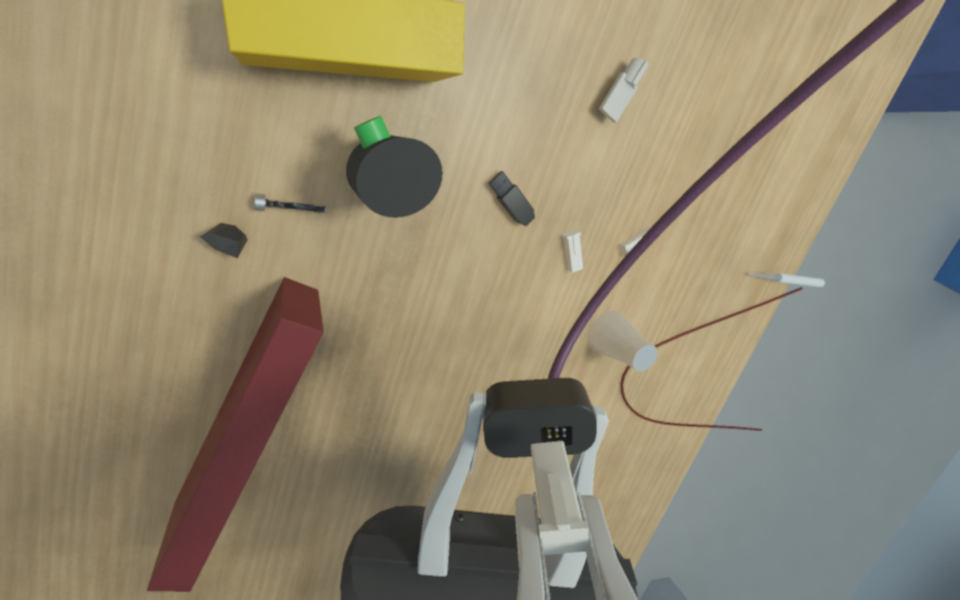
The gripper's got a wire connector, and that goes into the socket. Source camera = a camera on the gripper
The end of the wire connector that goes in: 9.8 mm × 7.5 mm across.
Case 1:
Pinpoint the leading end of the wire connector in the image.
(547, 451)

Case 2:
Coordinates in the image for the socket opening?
(556, 436)

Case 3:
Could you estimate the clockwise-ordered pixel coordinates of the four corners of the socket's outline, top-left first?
(540, 427), (572, 425), (572, 445), (541, 447)

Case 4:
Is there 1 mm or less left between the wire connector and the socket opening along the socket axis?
no

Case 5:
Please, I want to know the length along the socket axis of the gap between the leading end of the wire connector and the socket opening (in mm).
12.0 mm

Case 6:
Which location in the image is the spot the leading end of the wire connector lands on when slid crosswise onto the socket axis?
(562, 463)

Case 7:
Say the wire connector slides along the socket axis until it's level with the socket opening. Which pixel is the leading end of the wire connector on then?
(542, 425)

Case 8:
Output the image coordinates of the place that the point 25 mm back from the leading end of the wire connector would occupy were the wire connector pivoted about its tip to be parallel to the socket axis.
(561, 524)

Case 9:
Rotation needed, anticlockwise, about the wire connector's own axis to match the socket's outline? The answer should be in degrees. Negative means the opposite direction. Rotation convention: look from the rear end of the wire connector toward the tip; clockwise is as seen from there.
-3

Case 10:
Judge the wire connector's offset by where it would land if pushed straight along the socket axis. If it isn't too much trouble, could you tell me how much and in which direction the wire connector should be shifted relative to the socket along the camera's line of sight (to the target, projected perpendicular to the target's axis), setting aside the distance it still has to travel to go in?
5.6 mm away from the camera

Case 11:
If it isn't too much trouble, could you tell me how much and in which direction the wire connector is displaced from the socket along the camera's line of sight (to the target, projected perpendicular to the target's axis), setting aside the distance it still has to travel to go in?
5.6 mm toward the camera

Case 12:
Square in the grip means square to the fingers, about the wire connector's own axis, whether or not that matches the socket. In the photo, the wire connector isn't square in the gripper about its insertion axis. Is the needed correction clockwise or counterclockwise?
Clockwise

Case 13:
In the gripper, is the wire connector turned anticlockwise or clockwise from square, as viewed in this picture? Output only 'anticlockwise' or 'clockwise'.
anticlockwise

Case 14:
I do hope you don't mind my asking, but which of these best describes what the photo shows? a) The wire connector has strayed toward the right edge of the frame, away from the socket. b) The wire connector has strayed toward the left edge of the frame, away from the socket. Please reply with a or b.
b

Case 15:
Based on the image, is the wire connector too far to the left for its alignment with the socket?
Yes

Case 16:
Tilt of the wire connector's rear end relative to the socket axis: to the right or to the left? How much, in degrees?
0°
